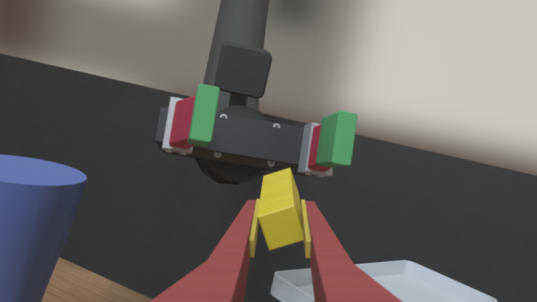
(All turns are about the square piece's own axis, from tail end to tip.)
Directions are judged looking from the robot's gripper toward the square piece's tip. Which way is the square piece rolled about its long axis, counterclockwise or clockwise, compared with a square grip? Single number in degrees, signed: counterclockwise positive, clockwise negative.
19

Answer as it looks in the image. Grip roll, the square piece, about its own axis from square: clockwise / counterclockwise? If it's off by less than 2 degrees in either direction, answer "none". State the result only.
Counterclockwise

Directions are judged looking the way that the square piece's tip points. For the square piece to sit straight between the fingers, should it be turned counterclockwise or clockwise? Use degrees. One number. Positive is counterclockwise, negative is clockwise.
-19

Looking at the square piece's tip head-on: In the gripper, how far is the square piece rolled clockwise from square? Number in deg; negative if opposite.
19
